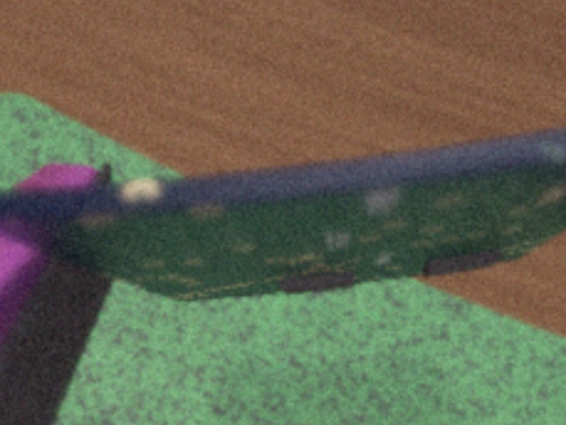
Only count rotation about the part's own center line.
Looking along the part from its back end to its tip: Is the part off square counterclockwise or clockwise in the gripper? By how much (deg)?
counterclockwise, 8°
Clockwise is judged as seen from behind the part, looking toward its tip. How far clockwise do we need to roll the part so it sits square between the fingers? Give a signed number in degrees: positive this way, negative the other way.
8
